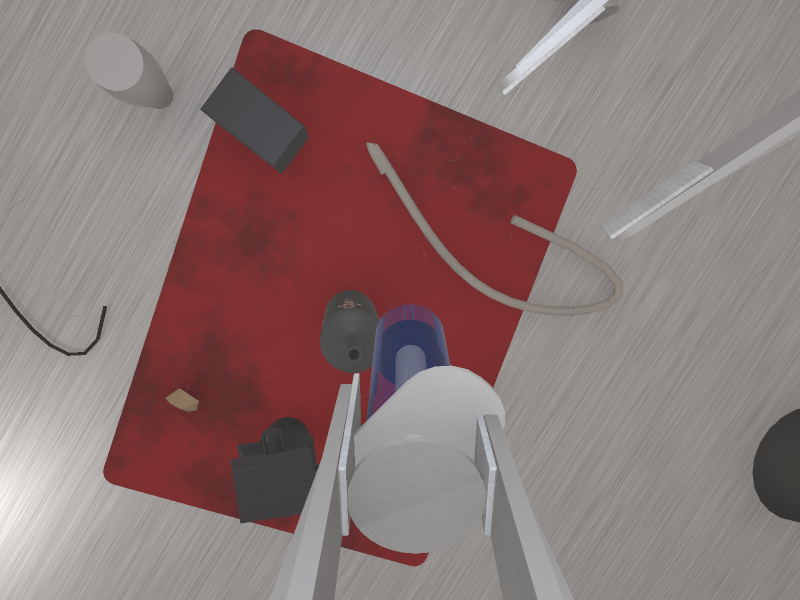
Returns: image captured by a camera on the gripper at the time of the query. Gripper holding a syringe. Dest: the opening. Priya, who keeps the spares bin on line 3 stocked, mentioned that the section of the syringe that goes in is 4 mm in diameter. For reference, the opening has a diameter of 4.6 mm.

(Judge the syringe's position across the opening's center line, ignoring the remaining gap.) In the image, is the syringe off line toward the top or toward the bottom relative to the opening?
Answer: Toward the top
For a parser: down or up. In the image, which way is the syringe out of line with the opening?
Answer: up
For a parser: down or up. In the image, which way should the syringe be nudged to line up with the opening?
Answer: down
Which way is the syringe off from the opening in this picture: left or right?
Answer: right
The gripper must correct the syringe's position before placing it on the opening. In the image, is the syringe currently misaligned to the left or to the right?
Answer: To the right
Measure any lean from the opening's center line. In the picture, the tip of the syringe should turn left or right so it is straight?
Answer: left
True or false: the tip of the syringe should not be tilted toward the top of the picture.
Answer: True
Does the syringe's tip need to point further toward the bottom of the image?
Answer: Yes
